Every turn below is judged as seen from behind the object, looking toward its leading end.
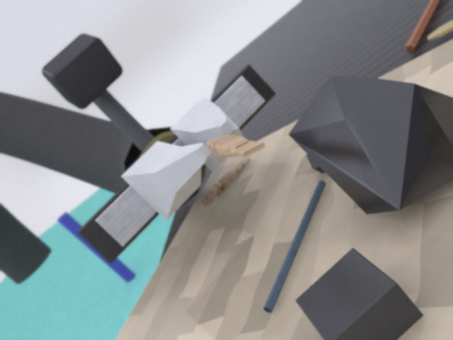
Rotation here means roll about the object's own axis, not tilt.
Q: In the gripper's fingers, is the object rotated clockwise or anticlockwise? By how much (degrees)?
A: 18 degrees anticlockwise
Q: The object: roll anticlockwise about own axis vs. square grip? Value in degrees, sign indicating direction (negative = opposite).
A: 18
